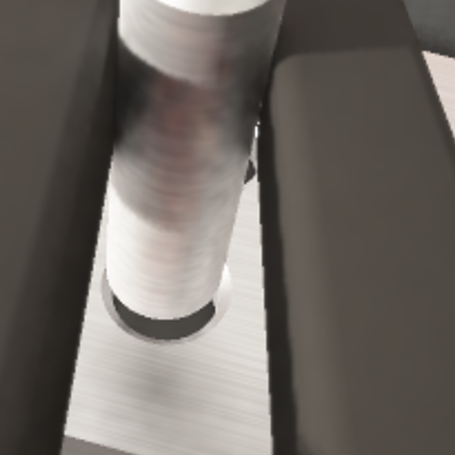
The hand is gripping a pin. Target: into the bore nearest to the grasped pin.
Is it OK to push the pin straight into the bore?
No. Tilt the pin's back end 6° further from the camera, pivoting on its tip. Move the pin 5.0 mm further from the camera. Then slide it straight in.
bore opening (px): (166, 286)
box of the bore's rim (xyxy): [112, 239, 220, 334]
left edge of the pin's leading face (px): (121, 267)
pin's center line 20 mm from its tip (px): (176, 180)
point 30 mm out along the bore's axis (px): (183, 131)
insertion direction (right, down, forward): [-0.11, 0.64, 0.76]
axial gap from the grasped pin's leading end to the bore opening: 11.5 mm
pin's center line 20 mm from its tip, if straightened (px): (174, 162)
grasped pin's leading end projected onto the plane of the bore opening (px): (158, 323)
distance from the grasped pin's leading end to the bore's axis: 5.1 mm
